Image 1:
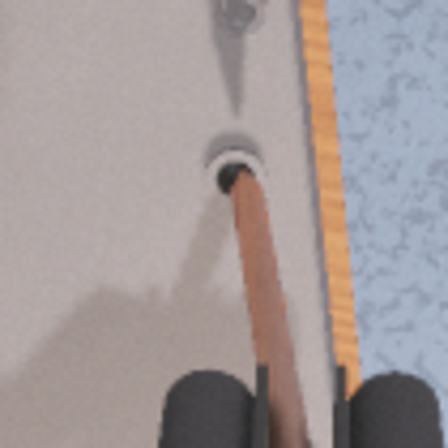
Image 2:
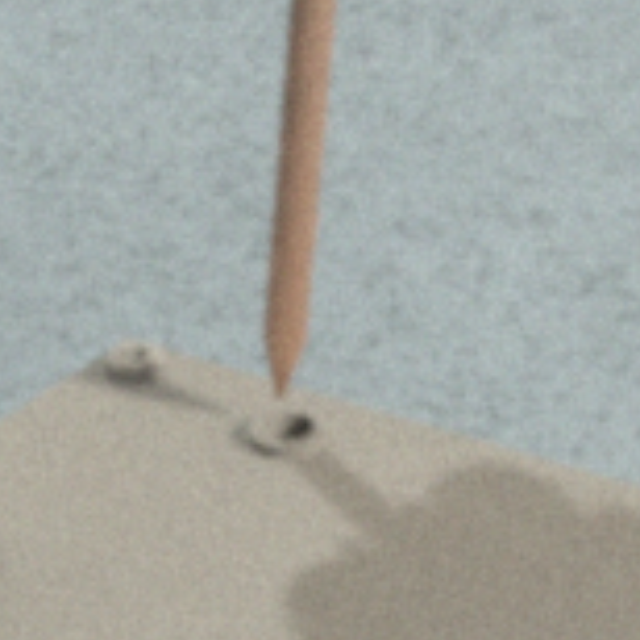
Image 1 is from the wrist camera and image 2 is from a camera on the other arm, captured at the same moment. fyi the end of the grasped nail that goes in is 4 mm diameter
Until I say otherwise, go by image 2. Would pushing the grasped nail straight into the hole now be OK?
Not yet. Swing the grasped nail's back end 8° left, pivoting on its tip. Move the grasped nail 0.6 mm right and 2.0 mm towards the camera. Then guide it straight in.
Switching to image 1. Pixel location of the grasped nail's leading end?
[243, 171]
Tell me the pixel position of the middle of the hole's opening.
[235, 179]
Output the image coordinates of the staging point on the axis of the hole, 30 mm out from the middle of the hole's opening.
[225, 288]
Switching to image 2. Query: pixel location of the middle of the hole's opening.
[288, 426]
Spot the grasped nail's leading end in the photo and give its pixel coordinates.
[279, 398]
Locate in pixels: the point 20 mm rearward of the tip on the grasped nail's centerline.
[296, 194]
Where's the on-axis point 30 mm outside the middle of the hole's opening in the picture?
[268, 118]
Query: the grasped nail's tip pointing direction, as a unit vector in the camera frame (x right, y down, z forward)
[-0.07, 0.94, 0.33]
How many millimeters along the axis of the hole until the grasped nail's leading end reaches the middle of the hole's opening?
1.8 mm
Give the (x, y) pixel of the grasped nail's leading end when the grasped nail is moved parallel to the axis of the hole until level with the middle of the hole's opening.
[280, 416]
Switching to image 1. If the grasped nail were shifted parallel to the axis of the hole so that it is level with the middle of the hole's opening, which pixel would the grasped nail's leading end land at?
[244, 165]
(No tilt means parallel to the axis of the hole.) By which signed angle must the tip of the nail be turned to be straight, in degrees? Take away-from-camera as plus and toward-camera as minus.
+4°
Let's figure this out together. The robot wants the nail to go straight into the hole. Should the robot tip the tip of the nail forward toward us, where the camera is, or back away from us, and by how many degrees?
Back away from us, 4 degrees.
